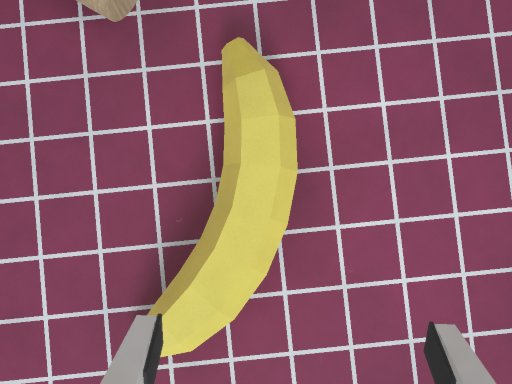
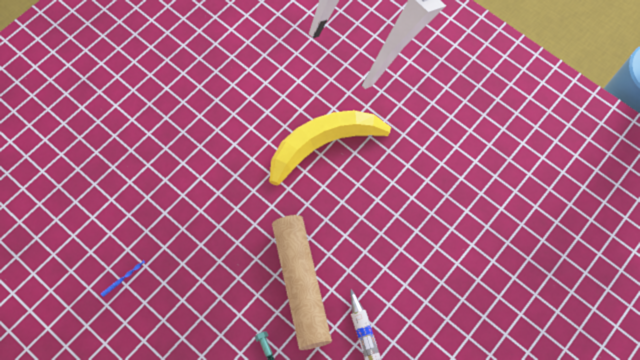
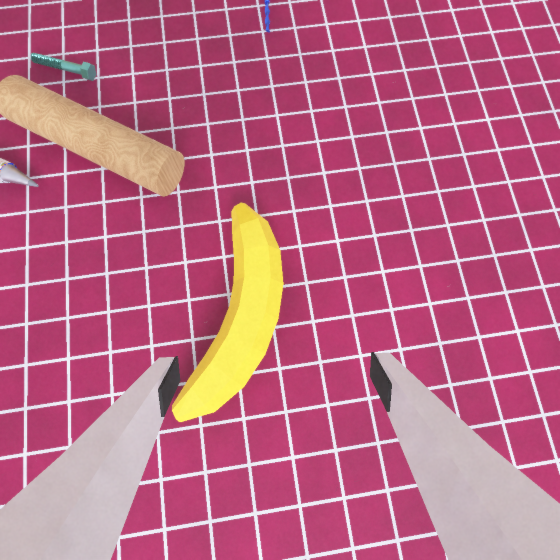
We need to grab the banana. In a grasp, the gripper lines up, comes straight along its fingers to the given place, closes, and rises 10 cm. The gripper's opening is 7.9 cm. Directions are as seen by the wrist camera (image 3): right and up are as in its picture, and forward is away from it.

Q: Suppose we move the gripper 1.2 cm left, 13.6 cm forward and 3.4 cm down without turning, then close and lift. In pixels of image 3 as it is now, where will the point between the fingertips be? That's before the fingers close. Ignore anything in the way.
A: (261, 369)

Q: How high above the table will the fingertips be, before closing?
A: -2.3 cm

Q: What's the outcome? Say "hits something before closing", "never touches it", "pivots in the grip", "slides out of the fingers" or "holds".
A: hits something before closing

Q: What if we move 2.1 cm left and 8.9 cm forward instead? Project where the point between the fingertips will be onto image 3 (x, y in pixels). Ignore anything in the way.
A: (244, 334)
